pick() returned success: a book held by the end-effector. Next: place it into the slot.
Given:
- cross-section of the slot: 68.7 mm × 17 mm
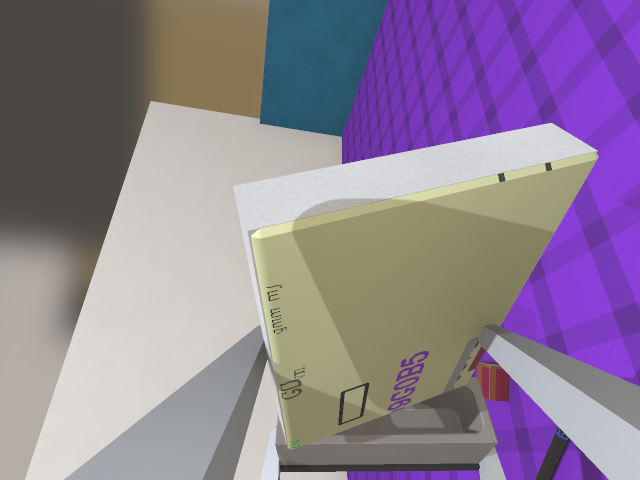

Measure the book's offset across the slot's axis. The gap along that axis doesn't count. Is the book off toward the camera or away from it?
toward
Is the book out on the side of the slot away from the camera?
No
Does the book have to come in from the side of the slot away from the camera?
No
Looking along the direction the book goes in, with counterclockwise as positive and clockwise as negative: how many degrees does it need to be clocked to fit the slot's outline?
-19°
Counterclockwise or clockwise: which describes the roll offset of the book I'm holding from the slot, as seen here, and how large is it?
Counterclockwise, 19°.
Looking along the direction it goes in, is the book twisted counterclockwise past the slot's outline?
Yes.
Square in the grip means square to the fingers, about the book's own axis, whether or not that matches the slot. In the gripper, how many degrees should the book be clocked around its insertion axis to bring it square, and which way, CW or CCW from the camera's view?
19° CW
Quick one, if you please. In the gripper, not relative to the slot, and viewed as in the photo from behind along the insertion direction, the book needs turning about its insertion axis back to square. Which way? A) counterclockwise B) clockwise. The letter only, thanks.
B
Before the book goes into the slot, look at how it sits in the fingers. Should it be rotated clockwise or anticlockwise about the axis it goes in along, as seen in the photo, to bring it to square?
It should be rotated clockwise.
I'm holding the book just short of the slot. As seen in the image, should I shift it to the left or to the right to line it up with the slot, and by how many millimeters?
To the right, 3.1 mm
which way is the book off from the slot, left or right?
left
